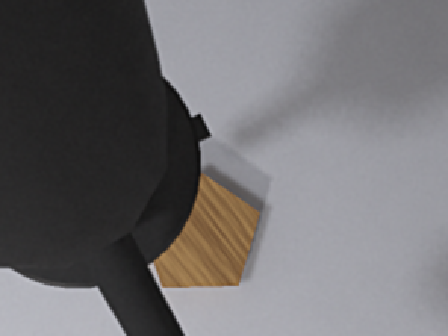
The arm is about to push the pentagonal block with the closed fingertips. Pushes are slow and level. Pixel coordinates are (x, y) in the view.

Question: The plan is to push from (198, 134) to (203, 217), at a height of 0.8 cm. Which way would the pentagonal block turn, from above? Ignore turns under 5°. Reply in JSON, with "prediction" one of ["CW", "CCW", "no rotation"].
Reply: {"prediction": "no rotation"}
